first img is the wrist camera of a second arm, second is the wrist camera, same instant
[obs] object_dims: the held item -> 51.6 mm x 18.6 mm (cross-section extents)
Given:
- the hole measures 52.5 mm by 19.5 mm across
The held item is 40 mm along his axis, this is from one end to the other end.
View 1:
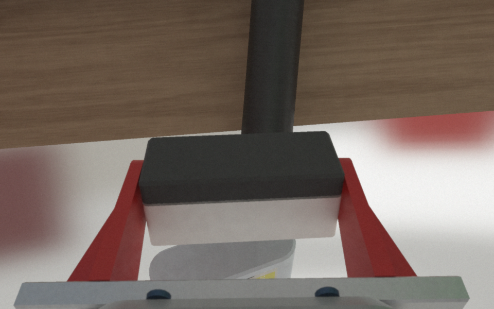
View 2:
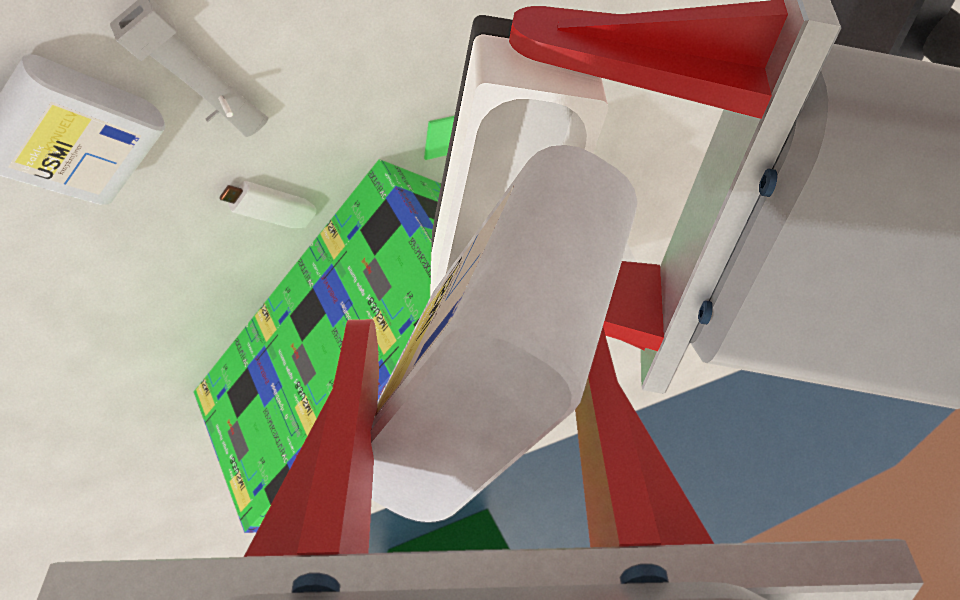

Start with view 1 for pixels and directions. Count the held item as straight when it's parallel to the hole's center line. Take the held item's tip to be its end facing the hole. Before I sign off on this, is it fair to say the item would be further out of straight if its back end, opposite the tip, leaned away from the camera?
Yes

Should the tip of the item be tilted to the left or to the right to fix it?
The tip should be tilted to the right.

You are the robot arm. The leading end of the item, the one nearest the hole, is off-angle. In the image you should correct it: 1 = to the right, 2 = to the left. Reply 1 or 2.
1

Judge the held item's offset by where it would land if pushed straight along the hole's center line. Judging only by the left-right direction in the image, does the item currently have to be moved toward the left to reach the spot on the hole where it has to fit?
No
